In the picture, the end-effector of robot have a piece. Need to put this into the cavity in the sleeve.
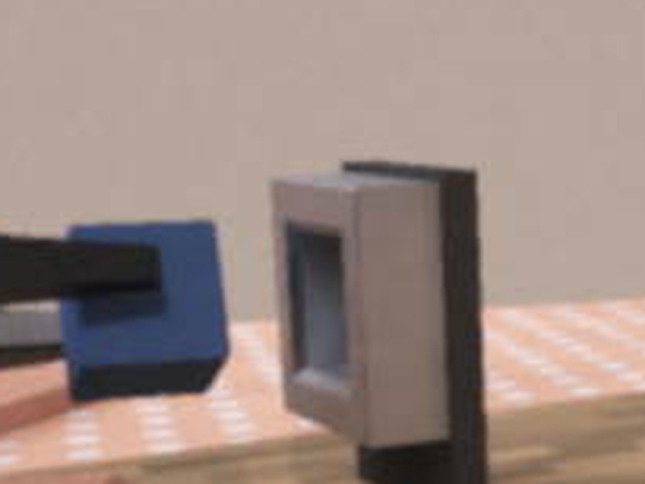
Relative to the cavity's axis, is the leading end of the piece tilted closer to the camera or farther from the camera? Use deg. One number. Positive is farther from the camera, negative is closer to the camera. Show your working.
If it were straight, the piece would be seen about 73° from end-on
It's seen about 79° from end-on
Its rear end leans 79 - 73 = 6° farther from the camera, so its leading end points closer to the camera
Answer: -6

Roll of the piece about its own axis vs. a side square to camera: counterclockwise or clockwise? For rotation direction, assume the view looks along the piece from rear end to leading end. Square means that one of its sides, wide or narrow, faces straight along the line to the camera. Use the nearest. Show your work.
Across its leading end, its midline runs from (205, 246) to (220, 372)
Square to the camera, that would run from (208, 243) to (217, 374)
So it's rolled about 17° counterclockwise
Answer: counterclockwise

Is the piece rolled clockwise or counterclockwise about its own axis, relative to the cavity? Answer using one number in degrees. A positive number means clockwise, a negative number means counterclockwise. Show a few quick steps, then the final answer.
Across its leading end, its midline runs from (205, 246) to (220, 372)
Matched to the cavity, that would run from (209, 243) to (215, 374)
So it's rolled about 23° counterclockwise
Answer: -23

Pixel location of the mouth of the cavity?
(316, 306)

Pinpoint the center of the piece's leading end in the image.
(212, 309)

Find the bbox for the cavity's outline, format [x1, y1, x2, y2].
[288, 230, 345, 387]

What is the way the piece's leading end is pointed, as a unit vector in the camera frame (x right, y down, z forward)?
[0.93, -0.08, 0.35]

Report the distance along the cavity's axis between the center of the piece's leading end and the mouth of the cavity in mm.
18.4 mm

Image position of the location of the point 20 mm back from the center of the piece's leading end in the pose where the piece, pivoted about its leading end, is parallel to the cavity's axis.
(95, 319)

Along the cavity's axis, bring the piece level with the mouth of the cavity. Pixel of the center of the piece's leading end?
(315, 300)
